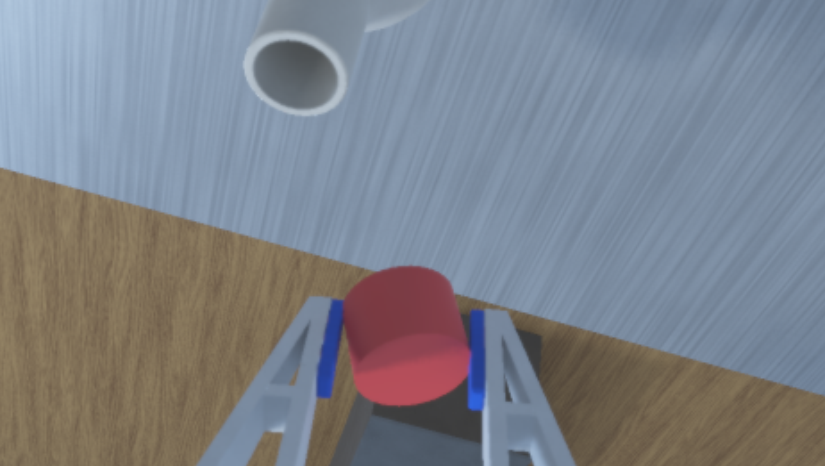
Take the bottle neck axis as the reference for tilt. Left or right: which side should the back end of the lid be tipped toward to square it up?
Left

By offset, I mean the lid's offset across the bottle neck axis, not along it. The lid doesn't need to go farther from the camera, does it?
No, it doesn't.

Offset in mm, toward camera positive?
-35.8 mm

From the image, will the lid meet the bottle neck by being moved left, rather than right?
Yes

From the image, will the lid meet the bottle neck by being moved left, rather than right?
Yes

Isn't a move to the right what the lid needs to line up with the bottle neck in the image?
No
